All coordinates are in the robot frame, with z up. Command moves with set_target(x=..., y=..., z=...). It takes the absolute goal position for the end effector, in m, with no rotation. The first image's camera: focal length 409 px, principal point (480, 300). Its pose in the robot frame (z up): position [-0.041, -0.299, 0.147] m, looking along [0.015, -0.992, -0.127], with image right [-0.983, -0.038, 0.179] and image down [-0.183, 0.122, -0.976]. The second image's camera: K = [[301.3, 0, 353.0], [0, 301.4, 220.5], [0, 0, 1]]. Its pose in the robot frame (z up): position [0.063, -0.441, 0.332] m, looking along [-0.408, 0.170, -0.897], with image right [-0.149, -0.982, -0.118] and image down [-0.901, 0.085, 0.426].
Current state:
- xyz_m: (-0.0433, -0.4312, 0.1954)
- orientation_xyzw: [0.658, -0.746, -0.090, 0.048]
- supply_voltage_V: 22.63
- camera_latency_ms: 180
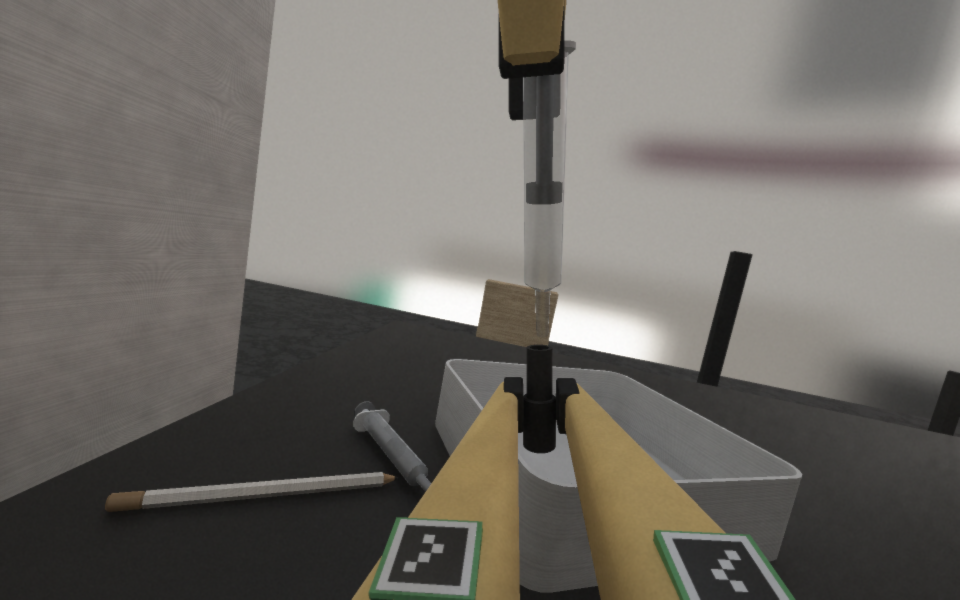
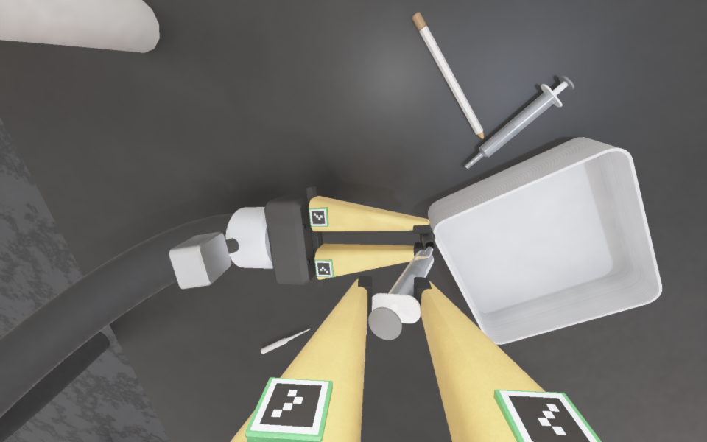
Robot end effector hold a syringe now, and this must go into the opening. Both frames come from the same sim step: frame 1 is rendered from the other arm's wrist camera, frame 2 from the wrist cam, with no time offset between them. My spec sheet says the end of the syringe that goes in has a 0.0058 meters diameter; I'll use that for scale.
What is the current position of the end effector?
(-0.0433, -0.4312, 0.1954)
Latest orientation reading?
[0.658, -0.746, -0.090, 0.048]
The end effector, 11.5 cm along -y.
set_target(x=-0.0433, y=-0.5462, z=0.1954)
